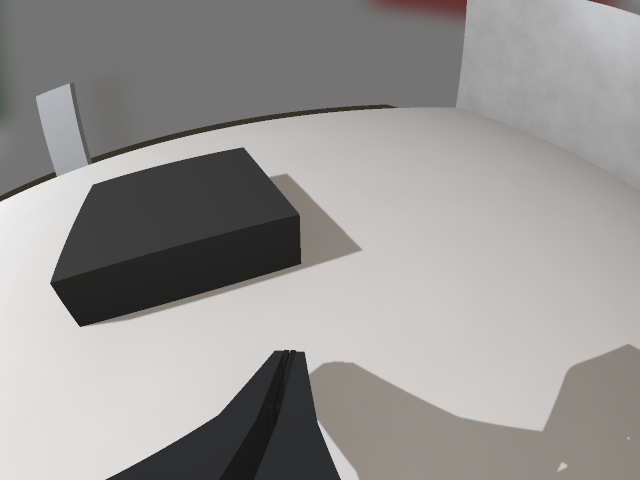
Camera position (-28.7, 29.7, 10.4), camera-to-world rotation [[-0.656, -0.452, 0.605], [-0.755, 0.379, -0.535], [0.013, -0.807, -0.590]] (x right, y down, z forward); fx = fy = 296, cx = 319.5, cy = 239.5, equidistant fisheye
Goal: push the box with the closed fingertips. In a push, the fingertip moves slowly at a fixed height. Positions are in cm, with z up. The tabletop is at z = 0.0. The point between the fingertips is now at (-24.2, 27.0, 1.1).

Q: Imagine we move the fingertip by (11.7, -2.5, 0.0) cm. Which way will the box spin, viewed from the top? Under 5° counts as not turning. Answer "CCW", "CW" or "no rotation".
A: CCW

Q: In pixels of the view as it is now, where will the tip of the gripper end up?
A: (213, 211)

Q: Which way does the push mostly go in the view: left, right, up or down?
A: up

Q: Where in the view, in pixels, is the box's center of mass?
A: (171, 216)
